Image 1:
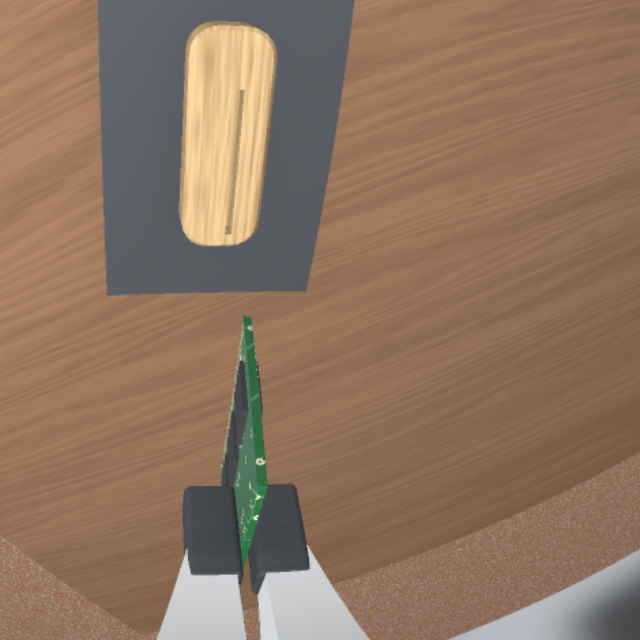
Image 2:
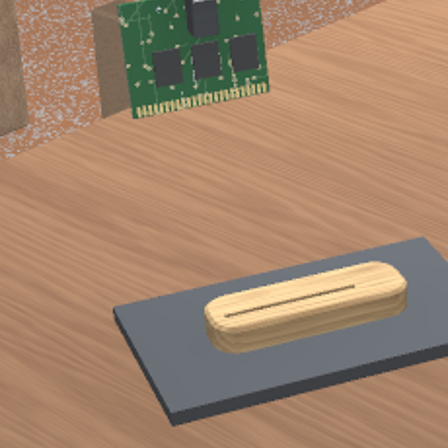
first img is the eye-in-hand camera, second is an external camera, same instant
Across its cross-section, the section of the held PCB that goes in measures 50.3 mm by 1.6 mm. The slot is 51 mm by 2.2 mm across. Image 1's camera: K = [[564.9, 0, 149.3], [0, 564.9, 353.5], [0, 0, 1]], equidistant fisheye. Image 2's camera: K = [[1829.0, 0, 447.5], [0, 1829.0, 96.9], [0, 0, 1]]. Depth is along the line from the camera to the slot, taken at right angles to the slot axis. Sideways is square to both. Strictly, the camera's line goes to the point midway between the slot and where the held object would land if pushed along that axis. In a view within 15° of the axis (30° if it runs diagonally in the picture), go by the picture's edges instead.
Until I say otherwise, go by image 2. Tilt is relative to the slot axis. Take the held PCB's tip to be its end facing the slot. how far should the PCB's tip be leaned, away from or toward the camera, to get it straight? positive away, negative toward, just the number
+7°
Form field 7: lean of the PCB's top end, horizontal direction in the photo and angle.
Left, 3°
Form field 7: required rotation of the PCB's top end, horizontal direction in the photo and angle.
Right, 3°
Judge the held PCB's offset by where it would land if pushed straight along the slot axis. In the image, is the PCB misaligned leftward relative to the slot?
Yes
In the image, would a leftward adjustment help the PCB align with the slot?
No
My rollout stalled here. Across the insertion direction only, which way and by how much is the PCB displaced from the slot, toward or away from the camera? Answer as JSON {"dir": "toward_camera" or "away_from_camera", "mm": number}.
{"dir": "away_from_camera", "mm": 5}
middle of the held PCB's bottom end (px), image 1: (234, 402)
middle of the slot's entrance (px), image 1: (234, 165)
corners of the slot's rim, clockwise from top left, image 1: (237, 89), (244, 90), (231, 234), (224, 234)
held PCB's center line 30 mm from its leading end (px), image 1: (239, 513)
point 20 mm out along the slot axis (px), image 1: (247, 192)
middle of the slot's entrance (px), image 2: (290, 301)
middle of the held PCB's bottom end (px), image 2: (202, 105)
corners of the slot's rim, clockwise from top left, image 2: (223, 315), (353, 284), (355, 287), (225, 317)
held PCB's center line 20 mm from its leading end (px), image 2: (195, 50)
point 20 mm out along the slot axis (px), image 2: (287, 253)
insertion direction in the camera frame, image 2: [0.02, 0.91, 0.41]
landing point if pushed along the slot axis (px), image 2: (217, 299)
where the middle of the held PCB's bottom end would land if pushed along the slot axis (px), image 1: (191, 231)
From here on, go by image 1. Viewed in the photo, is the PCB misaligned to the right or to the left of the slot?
Left
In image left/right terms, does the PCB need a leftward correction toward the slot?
No
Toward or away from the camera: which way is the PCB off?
Away from the camera
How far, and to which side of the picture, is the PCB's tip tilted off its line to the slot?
7° to the right
